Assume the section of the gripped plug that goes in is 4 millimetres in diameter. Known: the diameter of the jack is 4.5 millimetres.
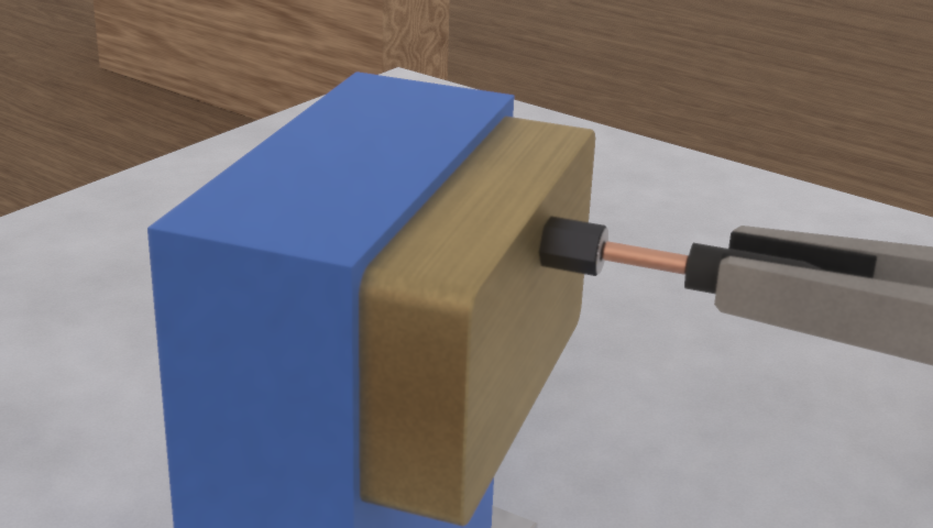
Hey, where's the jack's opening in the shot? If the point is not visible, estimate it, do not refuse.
(602, 251)

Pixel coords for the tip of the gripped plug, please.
(603, 250)

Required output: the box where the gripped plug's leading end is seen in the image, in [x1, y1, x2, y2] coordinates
[601, 243, 604, 256]

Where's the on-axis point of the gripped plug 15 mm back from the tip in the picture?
(674, 263)

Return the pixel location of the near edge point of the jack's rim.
(600, 250)

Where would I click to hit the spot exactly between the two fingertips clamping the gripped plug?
(723, 266)

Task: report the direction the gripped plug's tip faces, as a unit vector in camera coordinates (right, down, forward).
[-0.95, -0.18, 0.27]

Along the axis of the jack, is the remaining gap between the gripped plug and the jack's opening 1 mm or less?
yes

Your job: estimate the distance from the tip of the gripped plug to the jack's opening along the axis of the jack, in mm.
0

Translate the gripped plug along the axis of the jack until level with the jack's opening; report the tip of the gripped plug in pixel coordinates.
(602, 250)

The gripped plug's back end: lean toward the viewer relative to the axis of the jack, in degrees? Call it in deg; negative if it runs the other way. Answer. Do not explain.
0
